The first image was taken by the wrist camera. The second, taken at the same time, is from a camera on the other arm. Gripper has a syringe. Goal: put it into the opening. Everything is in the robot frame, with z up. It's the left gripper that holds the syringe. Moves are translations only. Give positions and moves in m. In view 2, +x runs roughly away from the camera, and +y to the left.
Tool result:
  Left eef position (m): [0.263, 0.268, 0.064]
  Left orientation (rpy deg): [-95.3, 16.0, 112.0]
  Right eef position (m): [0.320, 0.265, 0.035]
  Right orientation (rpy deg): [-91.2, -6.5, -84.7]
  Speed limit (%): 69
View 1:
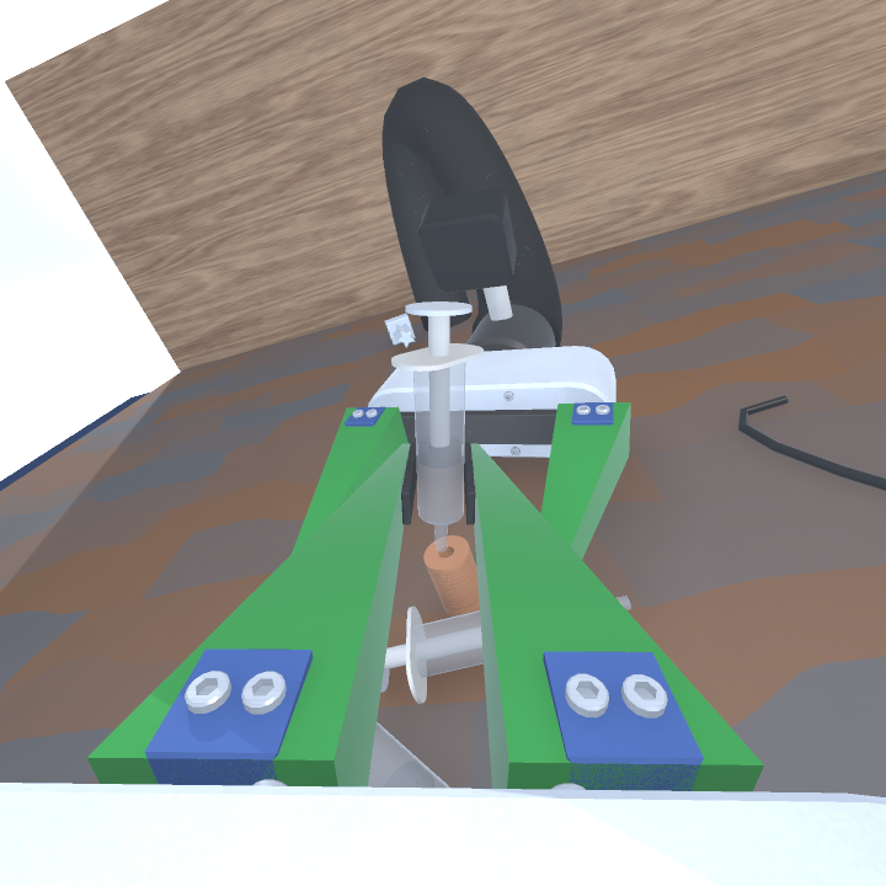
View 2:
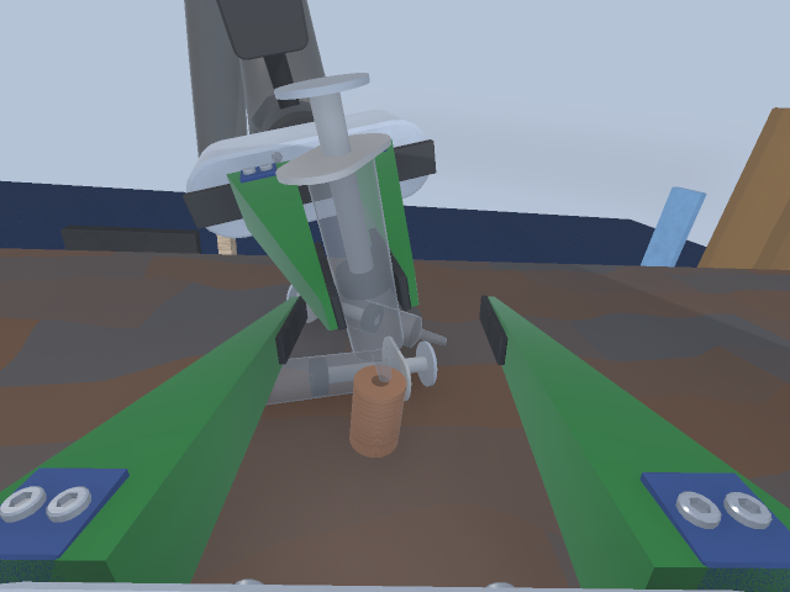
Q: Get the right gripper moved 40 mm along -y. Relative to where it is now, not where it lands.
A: [0.000, -0.040, 0.000]
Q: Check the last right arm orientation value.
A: [-91.2, -6.5, -84.7]
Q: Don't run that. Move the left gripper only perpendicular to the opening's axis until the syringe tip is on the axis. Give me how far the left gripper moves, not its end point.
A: [0.000, 0.002, 0.000]
